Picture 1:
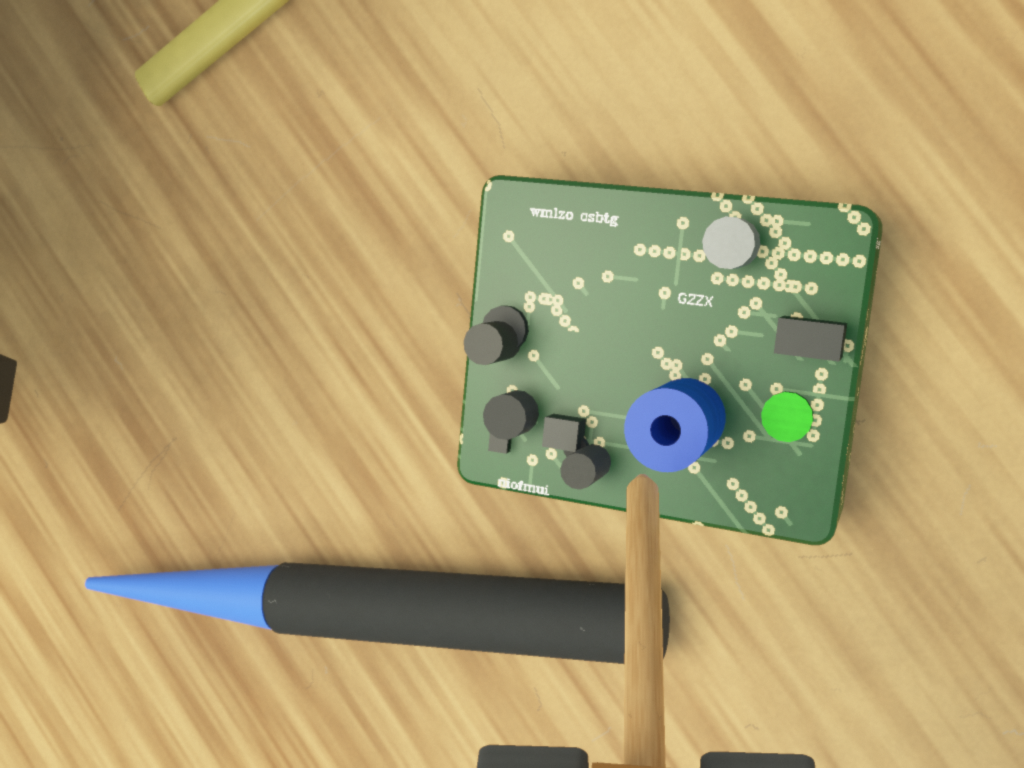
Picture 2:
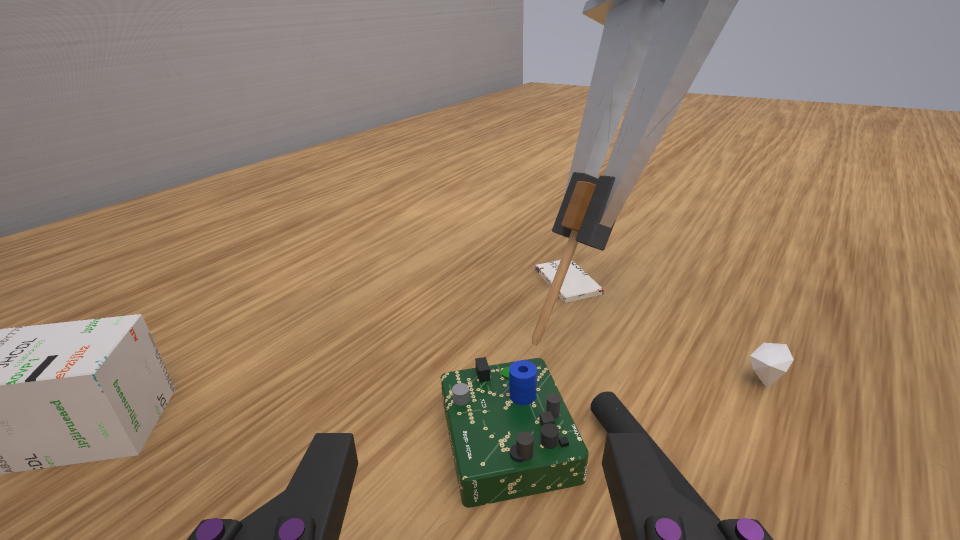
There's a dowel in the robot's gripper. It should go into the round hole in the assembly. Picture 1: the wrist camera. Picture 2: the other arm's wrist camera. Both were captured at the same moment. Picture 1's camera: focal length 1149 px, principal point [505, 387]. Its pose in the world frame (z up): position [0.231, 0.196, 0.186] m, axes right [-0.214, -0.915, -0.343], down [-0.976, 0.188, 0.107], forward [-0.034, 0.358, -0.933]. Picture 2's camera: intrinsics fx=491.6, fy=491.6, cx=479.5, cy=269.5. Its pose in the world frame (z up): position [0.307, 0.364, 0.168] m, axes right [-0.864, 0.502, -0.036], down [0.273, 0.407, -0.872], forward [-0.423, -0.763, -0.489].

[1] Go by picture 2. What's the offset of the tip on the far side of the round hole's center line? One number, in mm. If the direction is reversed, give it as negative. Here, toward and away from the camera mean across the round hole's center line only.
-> +1.4

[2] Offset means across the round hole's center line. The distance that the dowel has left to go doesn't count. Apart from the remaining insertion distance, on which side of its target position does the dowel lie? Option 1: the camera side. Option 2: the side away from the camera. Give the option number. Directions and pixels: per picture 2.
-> 2

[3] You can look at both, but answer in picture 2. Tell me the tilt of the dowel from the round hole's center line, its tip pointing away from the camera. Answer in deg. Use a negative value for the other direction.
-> -23.1

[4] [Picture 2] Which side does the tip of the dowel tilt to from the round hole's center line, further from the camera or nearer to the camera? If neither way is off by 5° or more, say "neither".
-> nearer

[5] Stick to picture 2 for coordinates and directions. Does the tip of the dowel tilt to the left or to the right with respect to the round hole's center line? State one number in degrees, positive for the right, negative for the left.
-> -19.1

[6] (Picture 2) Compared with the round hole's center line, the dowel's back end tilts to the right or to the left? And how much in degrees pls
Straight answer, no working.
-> right, 19.1°

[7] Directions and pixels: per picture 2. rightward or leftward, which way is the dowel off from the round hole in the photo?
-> rightward

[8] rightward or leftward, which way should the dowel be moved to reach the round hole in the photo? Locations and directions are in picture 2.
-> leftward
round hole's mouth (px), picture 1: [665, 430]
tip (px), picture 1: [642, 478]
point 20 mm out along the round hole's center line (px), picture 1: [630, 453]
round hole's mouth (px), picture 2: [523, 369]
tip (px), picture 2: [534, 344]
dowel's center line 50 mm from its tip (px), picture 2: [578, 228]
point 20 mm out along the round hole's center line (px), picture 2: [523, 330]
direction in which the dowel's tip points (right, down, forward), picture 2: [-0.33, 0.93, 0.14]
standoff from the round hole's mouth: 11.9 mm
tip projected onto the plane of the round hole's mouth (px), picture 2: [533, 367]
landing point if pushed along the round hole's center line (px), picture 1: [662, 463]

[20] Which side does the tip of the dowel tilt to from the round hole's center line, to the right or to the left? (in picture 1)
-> left

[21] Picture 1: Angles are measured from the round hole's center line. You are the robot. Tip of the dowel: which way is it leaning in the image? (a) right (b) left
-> b

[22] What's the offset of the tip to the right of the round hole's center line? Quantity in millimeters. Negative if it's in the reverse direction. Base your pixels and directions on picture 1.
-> -0.4
